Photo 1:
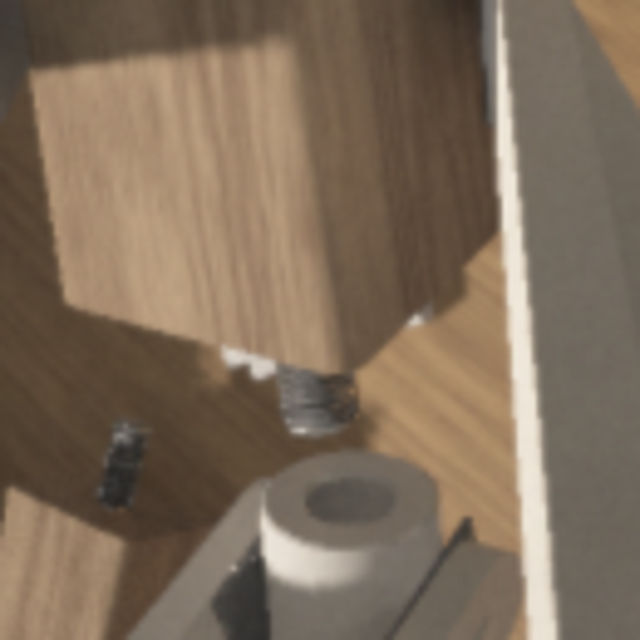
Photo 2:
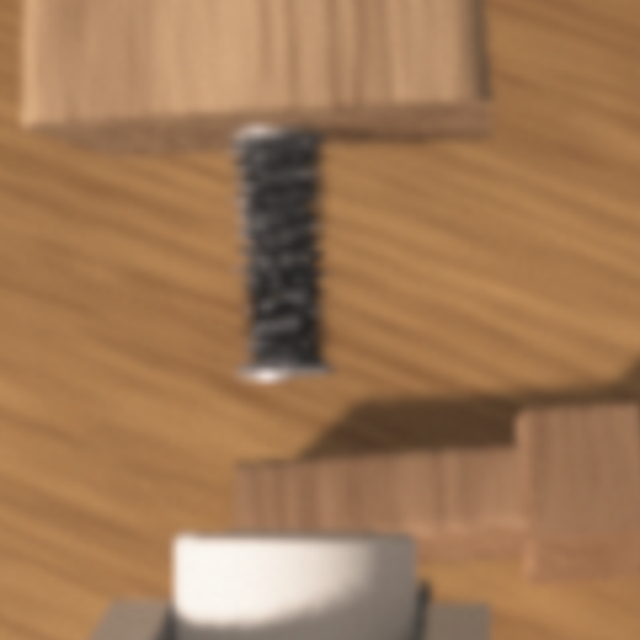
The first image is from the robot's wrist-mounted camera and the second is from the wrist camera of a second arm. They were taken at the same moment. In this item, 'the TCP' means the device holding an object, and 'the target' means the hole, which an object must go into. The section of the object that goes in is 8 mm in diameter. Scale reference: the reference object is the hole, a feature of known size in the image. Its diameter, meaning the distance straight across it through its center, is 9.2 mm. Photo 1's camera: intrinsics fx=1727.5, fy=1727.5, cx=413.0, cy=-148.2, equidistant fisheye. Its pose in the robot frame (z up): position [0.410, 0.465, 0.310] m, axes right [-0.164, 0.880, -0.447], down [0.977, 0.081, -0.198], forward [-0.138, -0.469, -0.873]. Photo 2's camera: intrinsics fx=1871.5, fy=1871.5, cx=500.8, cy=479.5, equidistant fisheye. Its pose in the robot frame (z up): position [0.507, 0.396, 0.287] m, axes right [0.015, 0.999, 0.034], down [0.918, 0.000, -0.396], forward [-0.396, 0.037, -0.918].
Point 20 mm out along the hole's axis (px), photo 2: (296, 279)

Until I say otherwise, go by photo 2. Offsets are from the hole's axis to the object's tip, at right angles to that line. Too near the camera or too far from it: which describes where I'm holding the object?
Too near the camera.

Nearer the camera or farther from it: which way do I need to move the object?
Farther from it.
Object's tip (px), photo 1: (322, 413)
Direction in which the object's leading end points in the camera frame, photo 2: [0.04, 0.99, 0.10]
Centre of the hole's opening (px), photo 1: (350, 496)
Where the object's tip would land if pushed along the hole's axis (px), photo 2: (287, 536)
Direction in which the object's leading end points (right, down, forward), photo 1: [0.11, 0.95, 0.28]
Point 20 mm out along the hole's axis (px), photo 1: (341, 331)
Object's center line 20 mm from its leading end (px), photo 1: (294, 241)

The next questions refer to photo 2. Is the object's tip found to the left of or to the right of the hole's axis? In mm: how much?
1 mm left

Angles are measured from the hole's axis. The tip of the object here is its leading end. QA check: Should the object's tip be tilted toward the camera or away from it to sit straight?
The tip should be tilted 5° toward the camera.

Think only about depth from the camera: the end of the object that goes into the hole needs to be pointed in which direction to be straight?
Toward the camera

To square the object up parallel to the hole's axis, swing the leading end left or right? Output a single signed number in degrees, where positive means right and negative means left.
-3

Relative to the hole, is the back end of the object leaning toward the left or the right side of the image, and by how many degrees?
Toward the left side, 3 degrees
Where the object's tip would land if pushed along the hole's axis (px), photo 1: (328, 514)
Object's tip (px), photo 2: (287, 375)
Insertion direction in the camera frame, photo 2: [0.00, 1.00, 0.01]
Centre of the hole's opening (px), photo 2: (295, 534)

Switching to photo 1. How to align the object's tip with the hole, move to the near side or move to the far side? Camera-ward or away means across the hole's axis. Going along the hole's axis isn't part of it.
Far side

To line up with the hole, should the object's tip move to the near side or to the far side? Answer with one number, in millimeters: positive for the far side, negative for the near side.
+3
